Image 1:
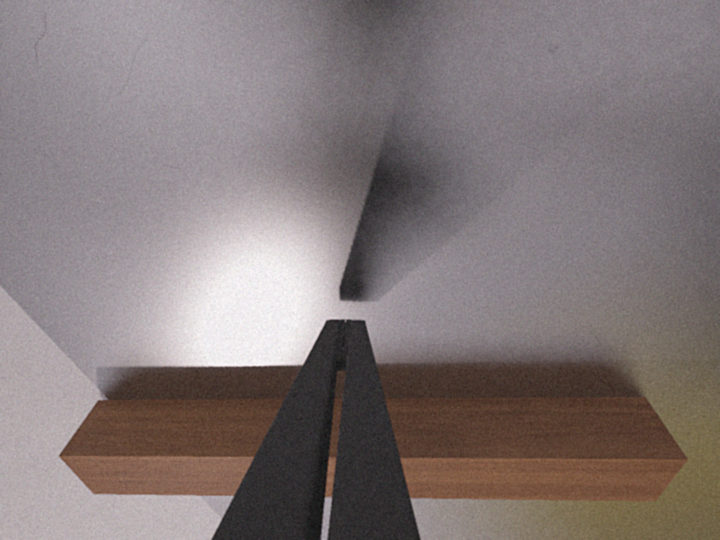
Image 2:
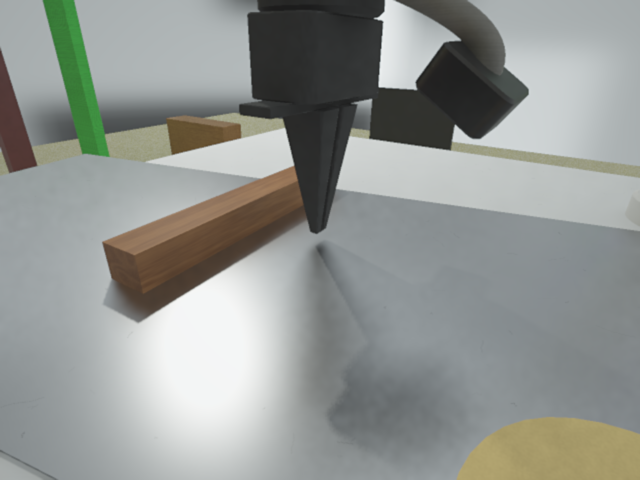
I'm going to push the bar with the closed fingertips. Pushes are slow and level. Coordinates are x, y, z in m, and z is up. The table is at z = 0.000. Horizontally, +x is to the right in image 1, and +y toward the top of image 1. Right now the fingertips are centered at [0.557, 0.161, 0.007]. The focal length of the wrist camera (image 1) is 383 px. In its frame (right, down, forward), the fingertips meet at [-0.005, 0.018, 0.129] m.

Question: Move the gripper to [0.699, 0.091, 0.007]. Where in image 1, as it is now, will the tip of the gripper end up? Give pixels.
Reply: [682, 454]

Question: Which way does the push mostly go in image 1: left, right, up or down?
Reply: right

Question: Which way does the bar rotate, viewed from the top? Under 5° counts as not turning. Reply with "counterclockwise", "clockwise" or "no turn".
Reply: clockwise

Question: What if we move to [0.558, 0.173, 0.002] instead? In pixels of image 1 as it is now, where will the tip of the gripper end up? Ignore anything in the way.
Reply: [349, 286]

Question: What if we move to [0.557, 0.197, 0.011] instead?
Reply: [342, 236]

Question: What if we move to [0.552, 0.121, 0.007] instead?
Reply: [337, 398]

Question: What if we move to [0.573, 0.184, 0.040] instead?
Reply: [402, 348]
